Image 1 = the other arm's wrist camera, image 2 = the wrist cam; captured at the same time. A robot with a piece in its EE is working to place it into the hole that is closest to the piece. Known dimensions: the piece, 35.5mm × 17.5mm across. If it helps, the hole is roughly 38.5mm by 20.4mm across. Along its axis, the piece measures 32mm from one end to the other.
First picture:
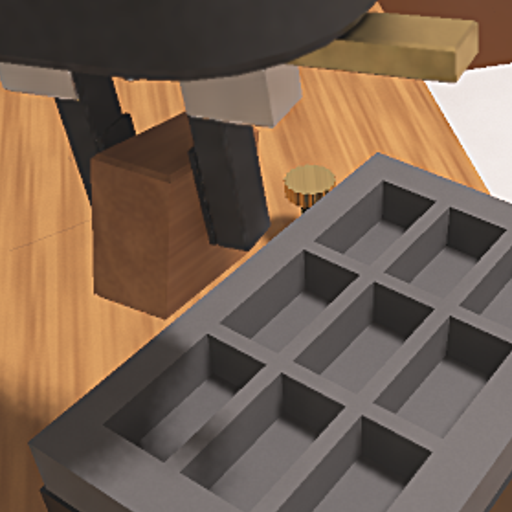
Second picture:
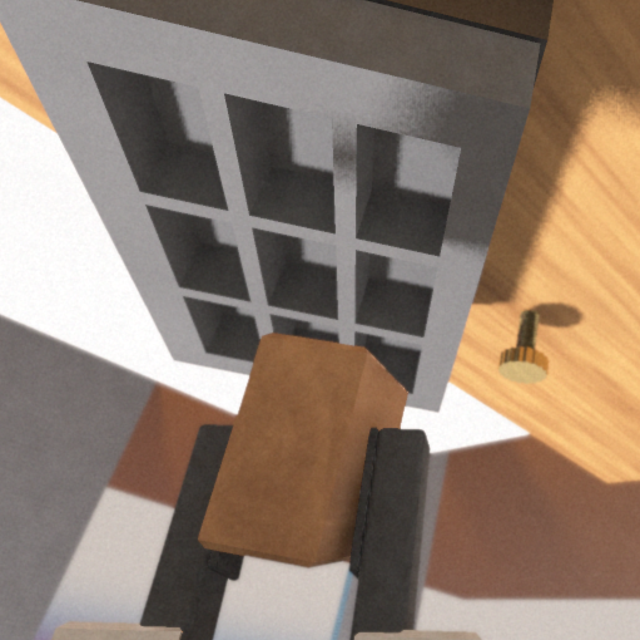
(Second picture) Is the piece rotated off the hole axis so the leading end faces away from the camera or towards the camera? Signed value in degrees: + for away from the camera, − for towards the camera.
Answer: -14
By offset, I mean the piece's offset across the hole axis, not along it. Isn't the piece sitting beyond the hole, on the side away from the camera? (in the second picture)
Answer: Yes
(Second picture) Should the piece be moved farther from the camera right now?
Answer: No
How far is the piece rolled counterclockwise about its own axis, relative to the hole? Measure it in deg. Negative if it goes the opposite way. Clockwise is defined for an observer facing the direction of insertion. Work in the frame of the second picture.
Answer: 11
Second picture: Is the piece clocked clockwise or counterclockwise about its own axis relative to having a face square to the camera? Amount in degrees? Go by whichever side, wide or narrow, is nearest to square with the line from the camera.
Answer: counterclockwise, 18°
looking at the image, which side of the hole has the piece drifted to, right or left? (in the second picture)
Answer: left
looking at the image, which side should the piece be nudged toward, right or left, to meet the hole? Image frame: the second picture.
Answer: right
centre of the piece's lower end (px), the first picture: (175, 275)
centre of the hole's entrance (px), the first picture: (187, 393)
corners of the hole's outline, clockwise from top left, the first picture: (102, 424), (207, 333), (266, 364), (164, 463)
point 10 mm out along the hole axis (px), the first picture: (181, 366)
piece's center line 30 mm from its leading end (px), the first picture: (180, 148)
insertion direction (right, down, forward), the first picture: [-0.01, 0.72, 0.69]
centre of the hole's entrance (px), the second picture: (402, 197)
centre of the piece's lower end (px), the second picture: (345, 363)
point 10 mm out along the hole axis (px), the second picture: (392, 234)
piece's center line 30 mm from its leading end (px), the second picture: (299, 540)
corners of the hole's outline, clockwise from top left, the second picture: (356, 123), (461, 147), (439, 256), (355, 238)
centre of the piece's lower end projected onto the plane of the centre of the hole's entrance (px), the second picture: (394, 200)
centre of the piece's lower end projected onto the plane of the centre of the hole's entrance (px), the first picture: (197, 392)
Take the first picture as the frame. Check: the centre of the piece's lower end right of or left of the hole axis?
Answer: right
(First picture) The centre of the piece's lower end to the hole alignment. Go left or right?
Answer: left
